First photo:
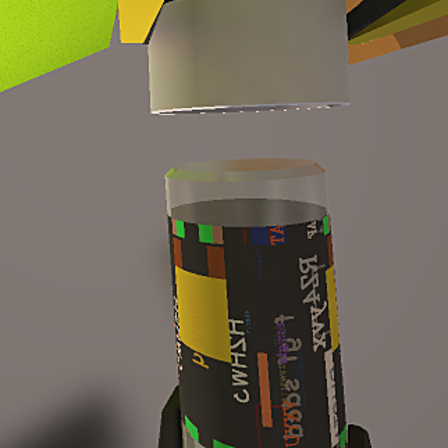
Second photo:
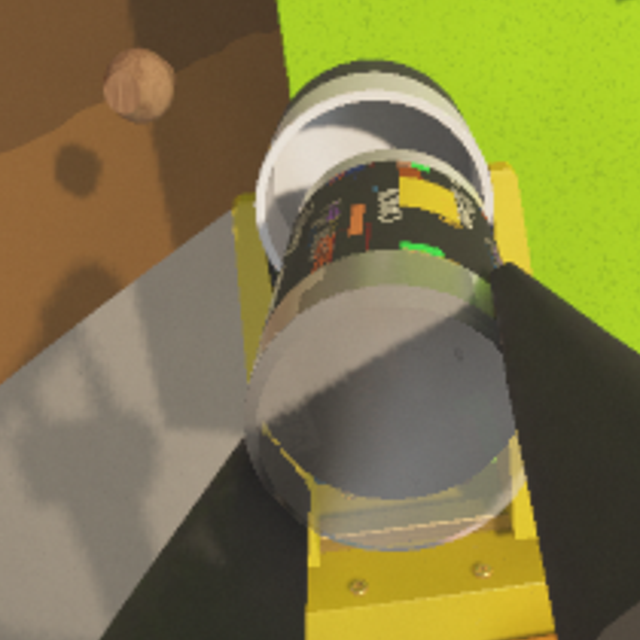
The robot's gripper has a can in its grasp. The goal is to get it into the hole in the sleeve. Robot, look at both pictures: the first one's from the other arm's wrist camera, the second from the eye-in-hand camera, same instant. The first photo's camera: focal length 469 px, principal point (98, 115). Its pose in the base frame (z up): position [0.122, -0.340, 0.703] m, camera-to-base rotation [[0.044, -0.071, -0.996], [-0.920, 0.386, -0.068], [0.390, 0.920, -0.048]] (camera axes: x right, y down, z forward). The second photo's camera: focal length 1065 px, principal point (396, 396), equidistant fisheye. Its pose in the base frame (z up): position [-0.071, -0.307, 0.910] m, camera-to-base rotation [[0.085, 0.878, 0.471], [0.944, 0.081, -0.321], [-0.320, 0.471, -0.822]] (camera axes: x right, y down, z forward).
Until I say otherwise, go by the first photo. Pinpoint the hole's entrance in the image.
(244, 109)

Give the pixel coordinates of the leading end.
(241, 164)

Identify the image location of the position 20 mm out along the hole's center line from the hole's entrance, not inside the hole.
(248, 184)

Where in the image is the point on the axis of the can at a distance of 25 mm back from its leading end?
(248, 260)

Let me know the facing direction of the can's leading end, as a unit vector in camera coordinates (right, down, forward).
[-0.06, -1.00, 0.03]

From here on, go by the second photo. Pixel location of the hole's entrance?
(374, 208)

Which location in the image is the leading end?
(391, 243)

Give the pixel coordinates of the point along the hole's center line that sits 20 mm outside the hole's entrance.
(376, 236)

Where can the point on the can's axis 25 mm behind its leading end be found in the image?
(392, 286)

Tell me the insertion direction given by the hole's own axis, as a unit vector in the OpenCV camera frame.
[-0.03, -0.43, 0.90]

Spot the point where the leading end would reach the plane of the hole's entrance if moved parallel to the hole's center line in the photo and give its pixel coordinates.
(389, 223)

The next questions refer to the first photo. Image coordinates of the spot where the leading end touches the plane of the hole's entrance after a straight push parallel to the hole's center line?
(238, 109)

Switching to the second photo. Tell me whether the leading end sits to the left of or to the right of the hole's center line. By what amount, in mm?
2.9 mm right

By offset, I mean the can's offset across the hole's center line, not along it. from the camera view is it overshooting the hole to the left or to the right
to the right

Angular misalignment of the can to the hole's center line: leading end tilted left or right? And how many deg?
1.5° right

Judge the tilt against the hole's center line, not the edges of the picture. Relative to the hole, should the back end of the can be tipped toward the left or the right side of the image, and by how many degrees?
Toward the right side, 1.5 degrees

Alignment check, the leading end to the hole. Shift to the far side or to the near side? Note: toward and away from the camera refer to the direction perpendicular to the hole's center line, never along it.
near side

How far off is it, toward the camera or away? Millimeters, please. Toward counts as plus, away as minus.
-3.5 mm

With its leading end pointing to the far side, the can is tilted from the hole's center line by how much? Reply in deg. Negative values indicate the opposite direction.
-0.4

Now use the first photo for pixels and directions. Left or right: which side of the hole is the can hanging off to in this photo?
left

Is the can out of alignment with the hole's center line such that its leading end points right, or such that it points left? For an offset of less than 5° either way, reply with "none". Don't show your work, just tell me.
none

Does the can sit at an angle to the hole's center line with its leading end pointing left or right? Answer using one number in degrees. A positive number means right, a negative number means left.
-1.5
